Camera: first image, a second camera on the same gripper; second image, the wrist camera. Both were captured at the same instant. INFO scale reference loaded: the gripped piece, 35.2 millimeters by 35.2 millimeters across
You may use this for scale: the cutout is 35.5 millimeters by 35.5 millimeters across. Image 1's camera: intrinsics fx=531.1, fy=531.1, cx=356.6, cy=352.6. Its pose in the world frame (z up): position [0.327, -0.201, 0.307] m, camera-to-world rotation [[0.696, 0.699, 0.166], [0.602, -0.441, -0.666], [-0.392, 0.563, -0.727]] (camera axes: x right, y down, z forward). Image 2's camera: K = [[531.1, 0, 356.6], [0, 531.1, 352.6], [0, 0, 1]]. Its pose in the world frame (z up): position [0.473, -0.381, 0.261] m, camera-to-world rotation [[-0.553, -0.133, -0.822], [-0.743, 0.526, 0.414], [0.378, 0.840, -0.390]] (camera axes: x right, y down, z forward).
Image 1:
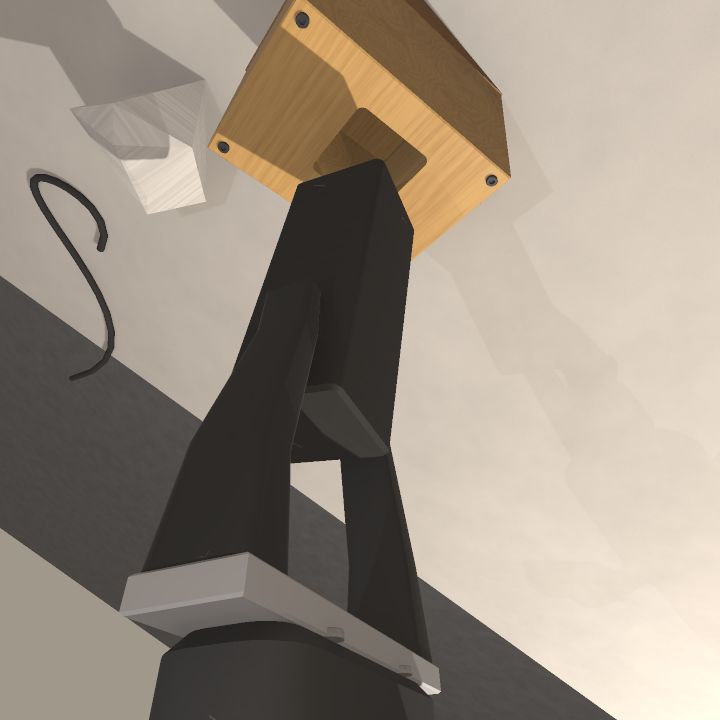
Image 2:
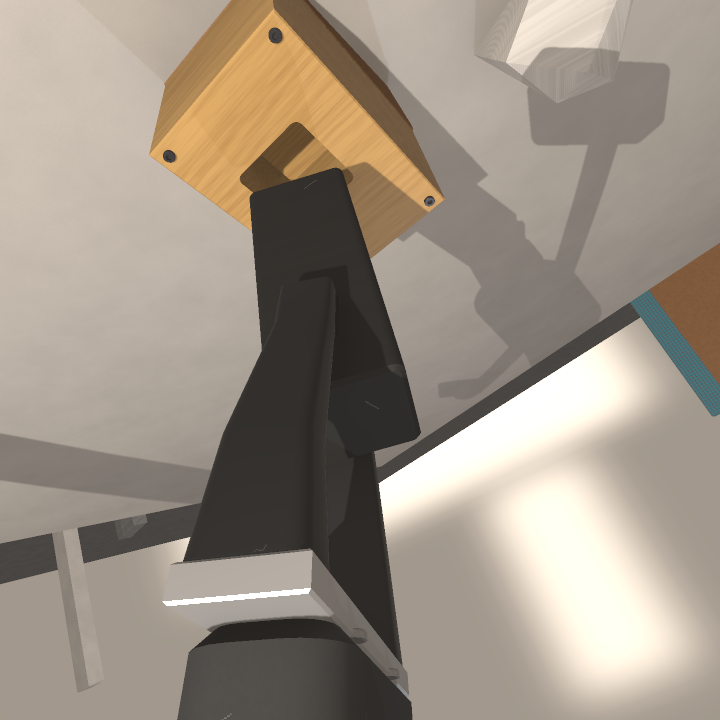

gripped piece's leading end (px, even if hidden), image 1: (357, 208)
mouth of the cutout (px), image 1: (369, 164)
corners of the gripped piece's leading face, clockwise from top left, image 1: (298, 185), (380, 158), (412, 231), (337, 250)
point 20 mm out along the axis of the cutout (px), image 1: (364, 192)
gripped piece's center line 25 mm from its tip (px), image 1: (347, 252)
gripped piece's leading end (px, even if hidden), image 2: (307, 218)
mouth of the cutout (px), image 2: (297, 178)
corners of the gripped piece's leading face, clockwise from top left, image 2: (251, 194), (338, 167), (357, 239), (280, 262)
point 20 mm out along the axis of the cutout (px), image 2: (301, 204)
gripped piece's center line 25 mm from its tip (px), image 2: (315, 258)
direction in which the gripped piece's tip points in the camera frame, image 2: [-0.18, -0.73, 0.66]
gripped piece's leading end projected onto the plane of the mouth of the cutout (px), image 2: (301, 178)
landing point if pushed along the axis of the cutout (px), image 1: (364, 164)
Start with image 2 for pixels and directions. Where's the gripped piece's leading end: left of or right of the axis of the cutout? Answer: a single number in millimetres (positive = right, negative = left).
1.7
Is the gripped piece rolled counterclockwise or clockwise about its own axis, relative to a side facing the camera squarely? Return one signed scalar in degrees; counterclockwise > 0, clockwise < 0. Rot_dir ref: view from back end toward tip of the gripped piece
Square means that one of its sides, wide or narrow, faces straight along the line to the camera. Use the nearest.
7
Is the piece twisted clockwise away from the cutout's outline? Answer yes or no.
Yes
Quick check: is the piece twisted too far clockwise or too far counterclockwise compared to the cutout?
clockwise
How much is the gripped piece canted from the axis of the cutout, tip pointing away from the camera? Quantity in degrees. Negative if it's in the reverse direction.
0
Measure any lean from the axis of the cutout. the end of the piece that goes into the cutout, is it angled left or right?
left
